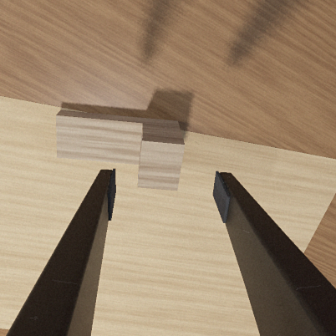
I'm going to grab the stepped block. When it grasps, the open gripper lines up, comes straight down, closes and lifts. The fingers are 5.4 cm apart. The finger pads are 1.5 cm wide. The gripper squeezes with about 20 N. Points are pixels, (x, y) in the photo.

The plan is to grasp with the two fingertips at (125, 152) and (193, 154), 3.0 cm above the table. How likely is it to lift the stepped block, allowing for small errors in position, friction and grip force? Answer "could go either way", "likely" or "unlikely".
likely
